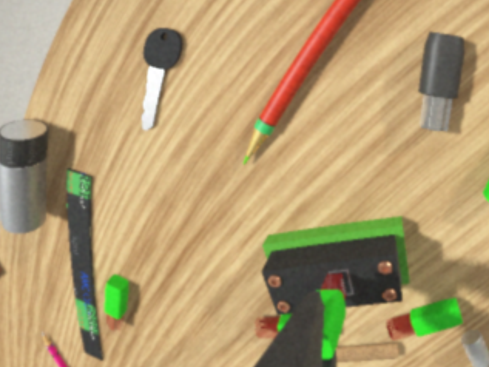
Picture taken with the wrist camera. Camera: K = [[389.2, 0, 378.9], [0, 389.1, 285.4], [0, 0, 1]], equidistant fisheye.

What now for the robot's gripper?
Swing the grasped plug's rear end 5.1° to the right, pivoting on its tip. Move the grasped plug 1.9 mm to the right. Then push it straight in.
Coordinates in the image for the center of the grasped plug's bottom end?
(337, 284)
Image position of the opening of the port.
(341, 283)
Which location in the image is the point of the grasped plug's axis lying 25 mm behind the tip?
(325, 317)
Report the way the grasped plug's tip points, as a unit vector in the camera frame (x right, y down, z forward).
[0.10, -0.54, 0.83]
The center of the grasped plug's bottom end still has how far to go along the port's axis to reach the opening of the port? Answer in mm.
1.6 mm
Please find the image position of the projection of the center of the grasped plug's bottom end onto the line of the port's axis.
(340, 285)
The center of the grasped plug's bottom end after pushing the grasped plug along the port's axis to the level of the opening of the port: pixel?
(337, 282)
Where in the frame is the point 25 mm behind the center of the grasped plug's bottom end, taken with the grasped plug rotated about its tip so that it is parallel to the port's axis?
(330, 319)
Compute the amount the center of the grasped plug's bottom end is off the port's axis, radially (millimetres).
1.9 mm
